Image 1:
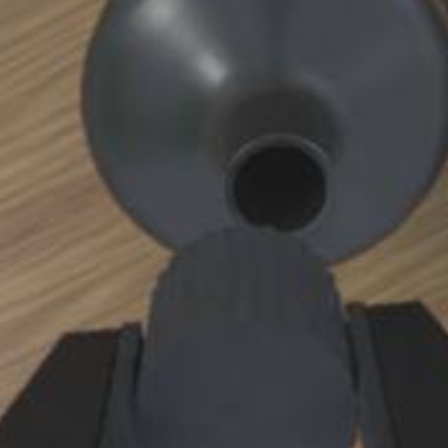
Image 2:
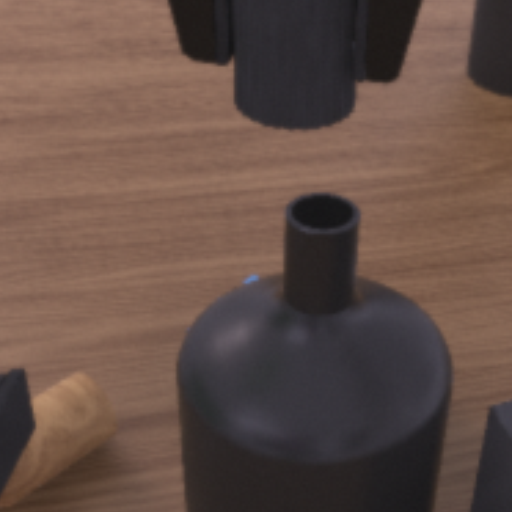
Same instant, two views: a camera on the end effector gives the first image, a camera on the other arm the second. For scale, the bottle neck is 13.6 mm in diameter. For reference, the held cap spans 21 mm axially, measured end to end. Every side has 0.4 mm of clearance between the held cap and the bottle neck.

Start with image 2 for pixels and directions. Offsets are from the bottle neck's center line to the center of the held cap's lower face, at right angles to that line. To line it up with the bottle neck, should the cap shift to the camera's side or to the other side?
the other side
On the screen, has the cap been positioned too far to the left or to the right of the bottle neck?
It has been positioned too far to the left.
